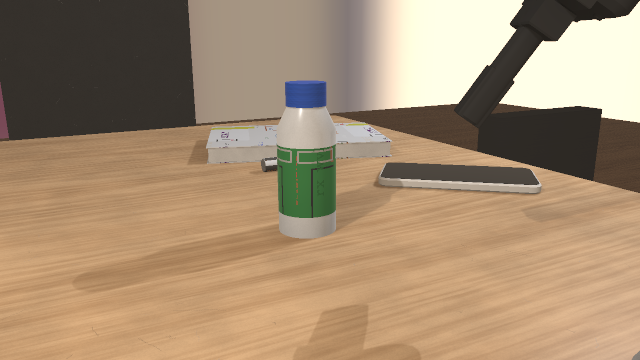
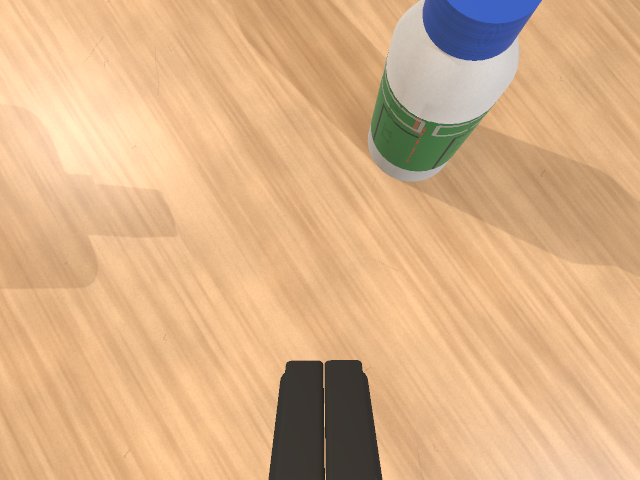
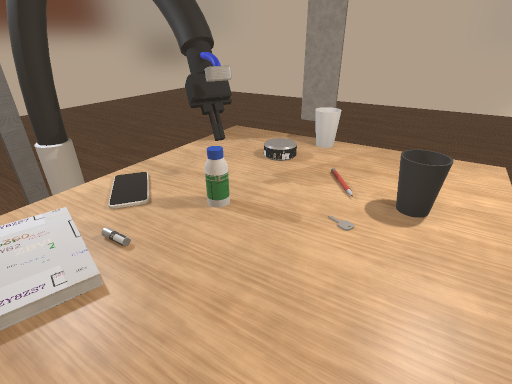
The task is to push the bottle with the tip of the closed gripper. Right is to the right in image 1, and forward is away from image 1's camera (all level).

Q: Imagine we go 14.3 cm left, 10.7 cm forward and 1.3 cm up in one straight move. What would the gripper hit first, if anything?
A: The bottle
